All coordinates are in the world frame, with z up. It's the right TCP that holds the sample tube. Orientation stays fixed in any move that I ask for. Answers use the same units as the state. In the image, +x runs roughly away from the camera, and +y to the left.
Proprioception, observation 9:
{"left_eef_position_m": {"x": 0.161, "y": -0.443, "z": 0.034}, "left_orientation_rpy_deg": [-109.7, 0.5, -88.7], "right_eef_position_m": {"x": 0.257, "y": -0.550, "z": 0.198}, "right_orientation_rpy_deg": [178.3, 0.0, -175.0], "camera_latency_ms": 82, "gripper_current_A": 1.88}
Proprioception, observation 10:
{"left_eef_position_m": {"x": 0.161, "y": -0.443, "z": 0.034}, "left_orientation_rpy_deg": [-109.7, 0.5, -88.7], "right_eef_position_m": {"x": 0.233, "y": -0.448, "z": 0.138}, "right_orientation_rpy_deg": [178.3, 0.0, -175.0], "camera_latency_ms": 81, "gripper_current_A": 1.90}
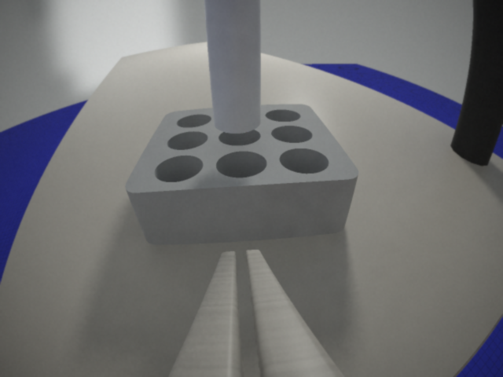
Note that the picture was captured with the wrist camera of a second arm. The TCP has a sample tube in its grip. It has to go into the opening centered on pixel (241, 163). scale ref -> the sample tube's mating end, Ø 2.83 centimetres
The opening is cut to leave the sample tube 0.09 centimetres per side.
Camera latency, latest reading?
81 ms
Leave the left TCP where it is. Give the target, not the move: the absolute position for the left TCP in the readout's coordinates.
{"x": 0.161, "y": -0.443, "z": 0.034}
